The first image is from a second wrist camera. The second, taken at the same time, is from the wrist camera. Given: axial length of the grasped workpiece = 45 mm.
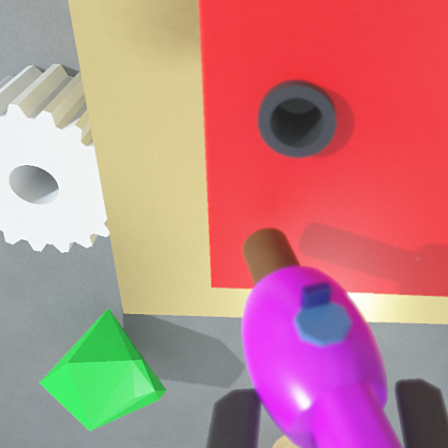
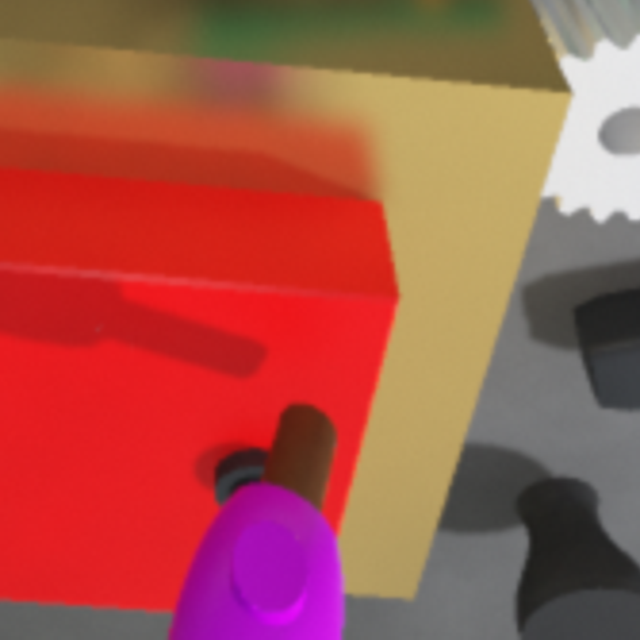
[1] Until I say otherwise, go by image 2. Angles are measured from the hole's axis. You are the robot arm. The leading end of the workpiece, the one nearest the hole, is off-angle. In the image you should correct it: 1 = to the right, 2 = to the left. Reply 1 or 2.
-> 2

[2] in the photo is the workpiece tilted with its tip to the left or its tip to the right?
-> right

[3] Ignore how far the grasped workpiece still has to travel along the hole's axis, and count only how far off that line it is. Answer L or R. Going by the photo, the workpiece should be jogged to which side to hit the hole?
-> L

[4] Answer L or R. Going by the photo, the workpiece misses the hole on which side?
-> R

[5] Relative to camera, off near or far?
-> Near

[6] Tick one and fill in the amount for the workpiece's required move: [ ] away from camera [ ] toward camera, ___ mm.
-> Away from camera, 18.9 mm

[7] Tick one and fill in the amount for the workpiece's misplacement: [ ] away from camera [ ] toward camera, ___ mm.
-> Toward camera, 18.9 mm

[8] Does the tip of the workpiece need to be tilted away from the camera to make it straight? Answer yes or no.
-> no

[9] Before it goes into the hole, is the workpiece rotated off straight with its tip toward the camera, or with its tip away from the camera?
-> It's rotated with its tip away from the camera.
